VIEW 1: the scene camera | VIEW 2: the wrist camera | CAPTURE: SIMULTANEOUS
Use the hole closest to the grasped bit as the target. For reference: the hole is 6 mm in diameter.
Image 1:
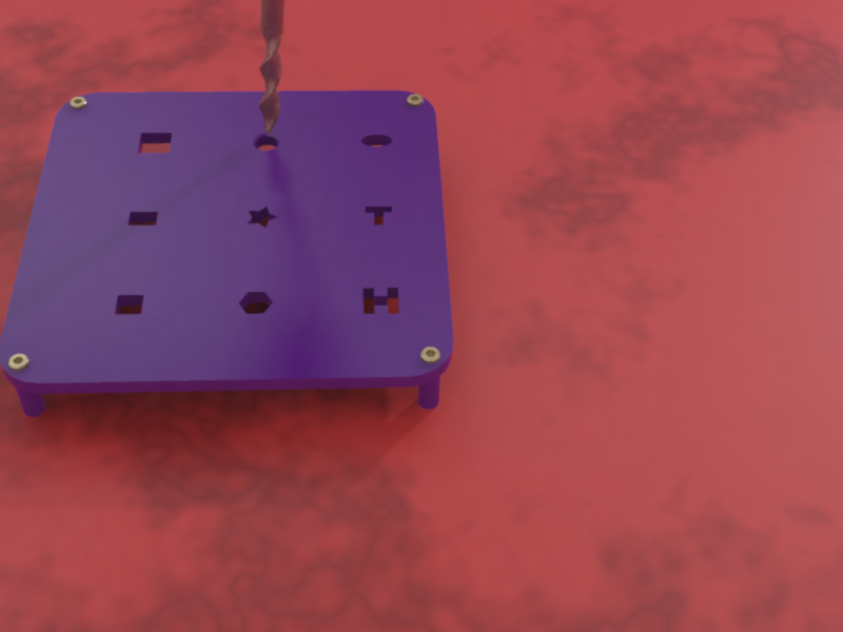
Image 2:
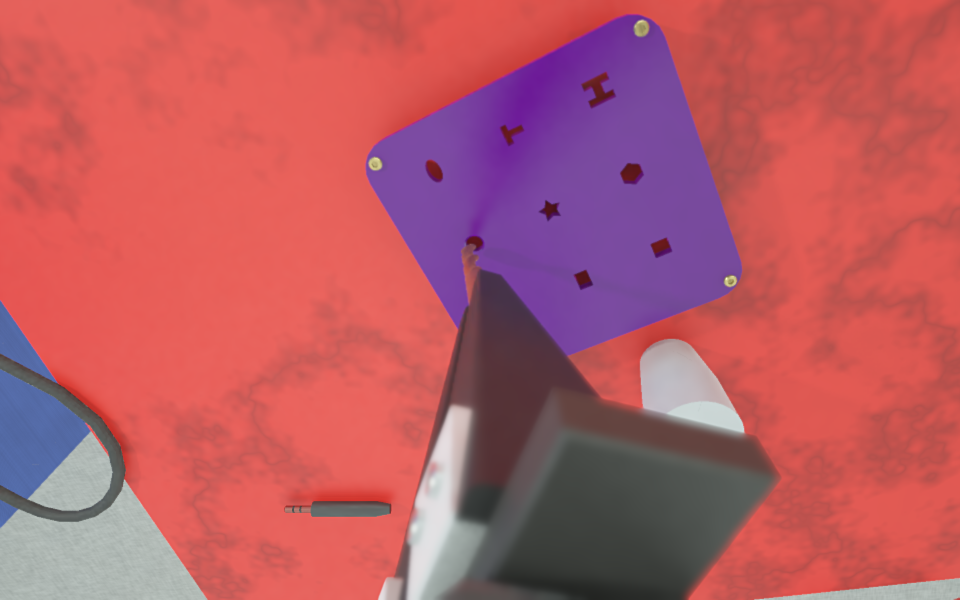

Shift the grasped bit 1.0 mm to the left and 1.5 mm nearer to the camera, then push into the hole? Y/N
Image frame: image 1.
No. Swing the grasped bit's back end 4 degrees to the left and 11 degrees further from the camera, pivoting on its leading end. Then make that move, and slide it straight in.
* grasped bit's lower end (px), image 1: (268, 125)
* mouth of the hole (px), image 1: (266, 141)
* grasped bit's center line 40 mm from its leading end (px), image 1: (272, 14)
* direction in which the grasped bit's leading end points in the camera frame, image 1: [-0.12, 0.52, 0.85]
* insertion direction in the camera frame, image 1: [-0.02, 0.67, 0.74]
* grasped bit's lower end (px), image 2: (468, 249)
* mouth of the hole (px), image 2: (474, 244)
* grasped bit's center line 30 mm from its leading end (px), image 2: (473, 273)
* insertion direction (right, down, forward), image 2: [0.04, -0.47, 0.88]
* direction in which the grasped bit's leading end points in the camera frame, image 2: [-0.08, -0.31, 0.95]
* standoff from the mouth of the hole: 4.1 mm
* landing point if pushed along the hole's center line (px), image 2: (469, 244)
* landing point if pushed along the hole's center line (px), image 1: (269, 137)
